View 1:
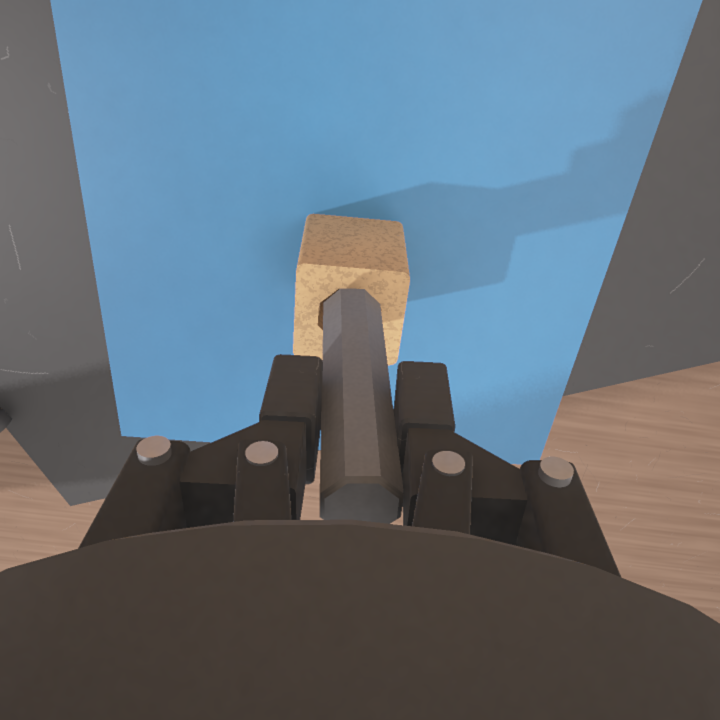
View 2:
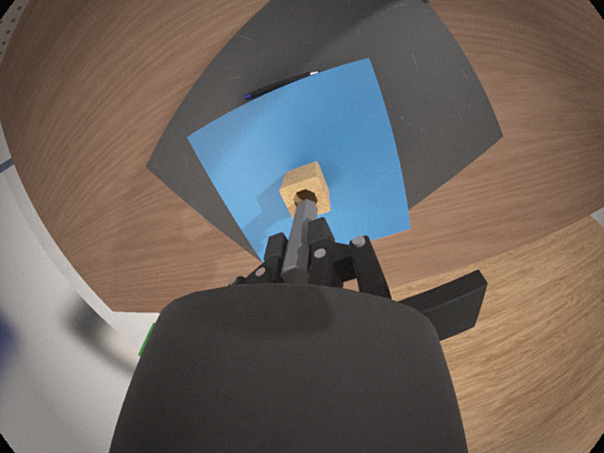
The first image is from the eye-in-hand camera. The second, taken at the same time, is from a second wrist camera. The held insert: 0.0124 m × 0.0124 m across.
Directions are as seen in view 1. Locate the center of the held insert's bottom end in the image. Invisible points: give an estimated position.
(351, 311)

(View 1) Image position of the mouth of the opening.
(349, 317)

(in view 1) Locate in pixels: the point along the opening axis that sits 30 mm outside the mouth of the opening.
(346, 397)

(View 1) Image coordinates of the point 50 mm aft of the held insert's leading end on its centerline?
(359, 476)

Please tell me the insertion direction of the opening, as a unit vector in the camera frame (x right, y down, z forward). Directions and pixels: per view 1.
[0.00, -0.57, 0.82]

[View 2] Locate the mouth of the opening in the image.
(305, 200)

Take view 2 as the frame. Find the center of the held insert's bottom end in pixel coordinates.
(306, 208)

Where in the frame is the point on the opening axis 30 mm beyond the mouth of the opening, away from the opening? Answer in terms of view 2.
(302, 228)

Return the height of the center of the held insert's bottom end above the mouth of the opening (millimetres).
3.7 mm

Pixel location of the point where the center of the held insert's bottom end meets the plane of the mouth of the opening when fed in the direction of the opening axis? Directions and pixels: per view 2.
(307, 205)

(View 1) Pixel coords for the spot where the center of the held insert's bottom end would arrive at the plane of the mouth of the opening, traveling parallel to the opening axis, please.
(351, 303)

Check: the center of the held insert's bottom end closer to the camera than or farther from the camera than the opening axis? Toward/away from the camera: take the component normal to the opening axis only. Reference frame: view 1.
closer

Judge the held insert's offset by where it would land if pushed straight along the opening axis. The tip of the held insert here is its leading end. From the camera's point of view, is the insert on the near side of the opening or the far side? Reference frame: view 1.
The near side.

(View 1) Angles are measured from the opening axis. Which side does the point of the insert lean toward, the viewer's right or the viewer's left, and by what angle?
The viewer's left, 2.3°

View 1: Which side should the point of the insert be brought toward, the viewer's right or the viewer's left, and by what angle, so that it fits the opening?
The viewer's right, 2.3°

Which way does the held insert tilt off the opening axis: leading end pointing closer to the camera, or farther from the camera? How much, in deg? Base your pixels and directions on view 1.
closer, 0.7°

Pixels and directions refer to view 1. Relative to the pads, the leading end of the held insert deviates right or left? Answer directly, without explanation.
left

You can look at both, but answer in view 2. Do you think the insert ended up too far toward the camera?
No

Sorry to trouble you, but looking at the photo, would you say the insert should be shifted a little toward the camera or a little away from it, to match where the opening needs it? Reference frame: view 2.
toward

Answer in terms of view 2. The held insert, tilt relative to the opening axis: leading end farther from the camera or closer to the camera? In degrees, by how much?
closer, 0.5°
